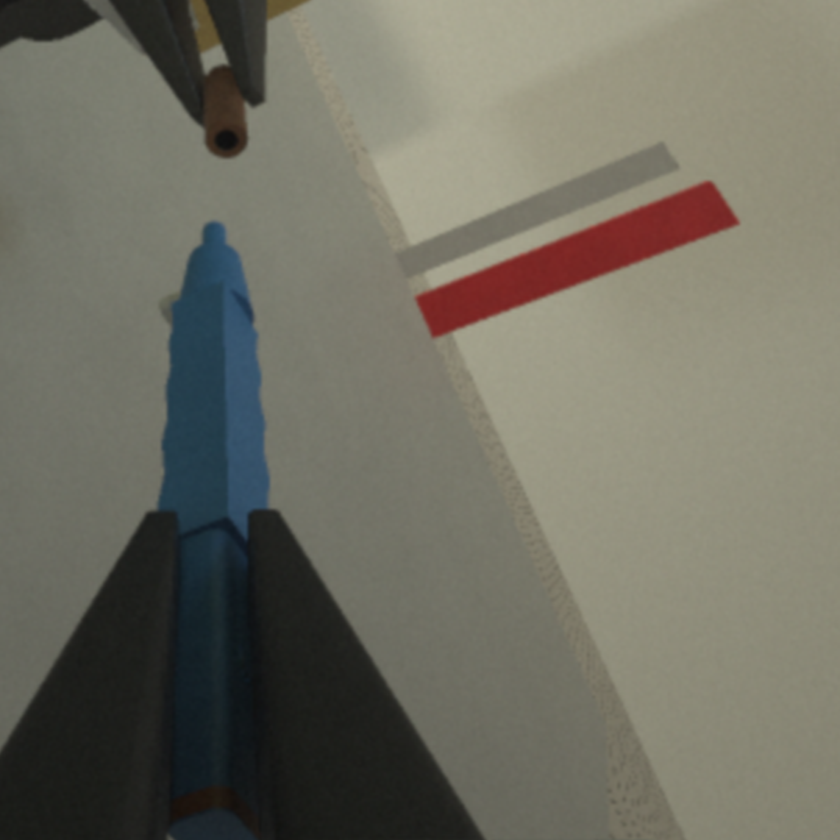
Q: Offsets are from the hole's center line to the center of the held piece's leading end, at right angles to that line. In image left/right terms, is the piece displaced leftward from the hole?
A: Yes
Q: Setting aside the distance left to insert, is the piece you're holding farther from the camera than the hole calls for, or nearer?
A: Farther
